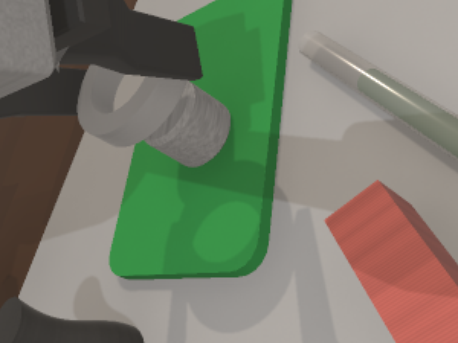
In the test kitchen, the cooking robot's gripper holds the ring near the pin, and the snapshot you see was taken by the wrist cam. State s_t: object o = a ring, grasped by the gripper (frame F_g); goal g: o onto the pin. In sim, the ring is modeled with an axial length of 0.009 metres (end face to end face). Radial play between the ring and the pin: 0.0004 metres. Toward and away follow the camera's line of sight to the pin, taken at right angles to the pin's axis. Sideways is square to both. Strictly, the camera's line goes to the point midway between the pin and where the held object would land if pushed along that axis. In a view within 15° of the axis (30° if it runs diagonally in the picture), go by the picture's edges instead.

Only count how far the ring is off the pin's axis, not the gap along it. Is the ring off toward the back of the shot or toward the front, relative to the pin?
Toward the front

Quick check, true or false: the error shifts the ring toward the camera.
True

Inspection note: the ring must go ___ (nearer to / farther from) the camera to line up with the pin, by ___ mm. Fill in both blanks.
Farther from, 10 mm

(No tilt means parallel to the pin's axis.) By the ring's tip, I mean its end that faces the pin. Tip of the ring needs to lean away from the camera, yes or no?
No
